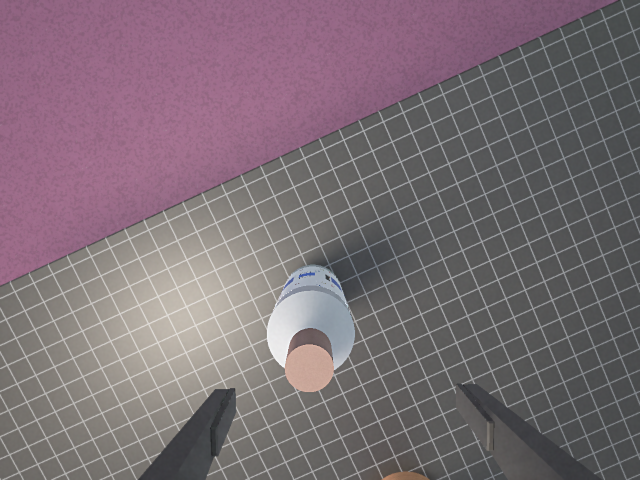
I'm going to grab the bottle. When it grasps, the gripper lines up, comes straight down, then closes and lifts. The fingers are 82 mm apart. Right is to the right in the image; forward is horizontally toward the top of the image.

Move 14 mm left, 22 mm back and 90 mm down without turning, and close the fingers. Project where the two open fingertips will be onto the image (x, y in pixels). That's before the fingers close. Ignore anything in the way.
[246, 358] and [375, 356]

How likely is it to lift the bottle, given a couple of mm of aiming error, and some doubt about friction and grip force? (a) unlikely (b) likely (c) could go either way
b
